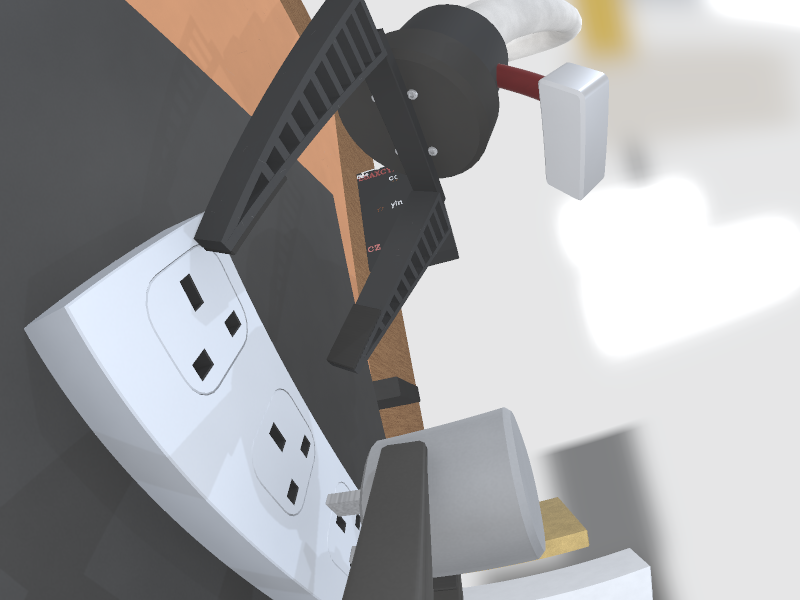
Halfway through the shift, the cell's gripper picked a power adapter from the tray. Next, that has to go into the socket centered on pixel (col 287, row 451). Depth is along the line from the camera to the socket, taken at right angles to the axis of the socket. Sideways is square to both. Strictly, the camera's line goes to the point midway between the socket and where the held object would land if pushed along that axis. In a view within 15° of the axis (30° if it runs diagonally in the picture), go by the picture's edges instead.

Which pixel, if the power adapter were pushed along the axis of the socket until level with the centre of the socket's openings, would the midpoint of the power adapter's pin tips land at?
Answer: (301, 519)

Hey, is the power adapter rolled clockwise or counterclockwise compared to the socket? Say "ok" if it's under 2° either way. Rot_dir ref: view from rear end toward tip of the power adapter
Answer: ok

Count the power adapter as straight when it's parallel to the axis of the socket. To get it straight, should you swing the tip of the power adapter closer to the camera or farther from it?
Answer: closer

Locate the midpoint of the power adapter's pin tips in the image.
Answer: (343, 516)

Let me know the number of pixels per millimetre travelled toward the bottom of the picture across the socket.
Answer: 2.8

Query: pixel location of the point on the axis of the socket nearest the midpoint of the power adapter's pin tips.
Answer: (328, 446)

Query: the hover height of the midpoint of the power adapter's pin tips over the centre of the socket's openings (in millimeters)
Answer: 16.0 mm

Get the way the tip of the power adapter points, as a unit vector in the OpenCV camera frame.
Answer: [-0.91, 0.33, 0.26]

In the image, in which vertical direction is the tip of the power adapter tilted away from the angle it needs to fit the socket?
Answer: Down

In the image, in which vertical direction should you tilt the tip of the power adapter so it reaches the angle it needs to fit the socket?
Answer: Up

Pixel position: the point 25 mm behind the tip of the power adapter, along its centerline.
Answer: (411, 507)
